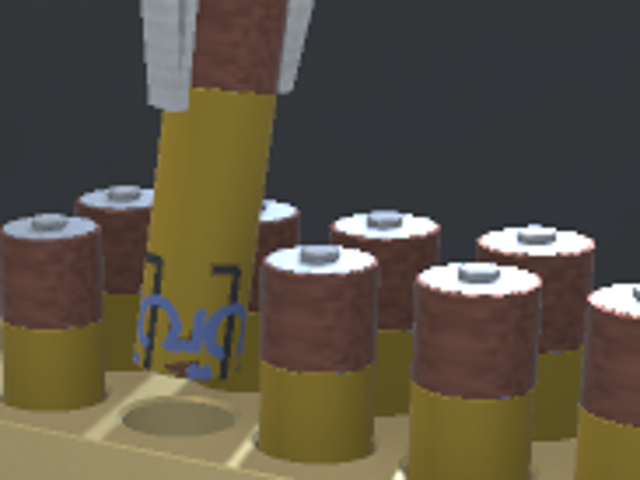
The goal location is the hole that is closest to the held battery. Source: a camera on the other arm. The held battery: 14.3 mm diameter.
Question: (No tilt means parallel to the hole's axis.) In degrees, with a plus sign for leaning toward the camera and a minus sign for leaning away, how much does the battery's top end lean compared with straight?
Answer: -7°
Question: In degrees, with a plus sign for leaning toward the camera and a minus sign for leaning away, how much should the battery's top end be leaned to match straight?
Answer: +7°
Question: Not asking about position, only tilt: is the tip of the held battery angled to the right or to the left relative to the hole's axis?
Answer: left
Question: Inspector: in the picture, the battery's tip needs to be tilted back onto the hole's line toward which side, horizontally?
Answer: Right
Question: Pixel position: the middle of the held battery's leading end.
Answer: (186,369)
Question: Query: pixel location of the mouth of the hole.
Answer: (178,415)
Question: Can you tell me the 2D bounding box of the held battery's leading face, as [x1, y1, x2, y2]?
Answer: [133, 357, 239, 381]
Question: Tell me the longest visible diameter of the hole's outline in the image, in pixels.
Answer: 113
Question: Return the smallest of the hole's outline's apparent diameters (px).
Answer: 38
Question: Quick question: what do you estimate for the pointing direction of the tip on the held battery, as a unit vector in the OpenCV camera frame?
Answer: [-0.09, 0.97, 0.22]
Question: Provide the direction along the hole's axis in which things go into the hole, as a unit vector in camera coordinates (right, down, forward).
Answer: [0.05, 0.95, 0.32]
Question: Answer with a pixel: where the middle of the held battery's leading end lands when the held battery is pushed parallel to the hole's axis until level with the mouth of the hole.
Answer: (186,410)
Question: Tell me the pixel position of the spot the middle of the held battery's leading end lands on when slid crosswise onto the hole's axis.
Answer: (178,374)
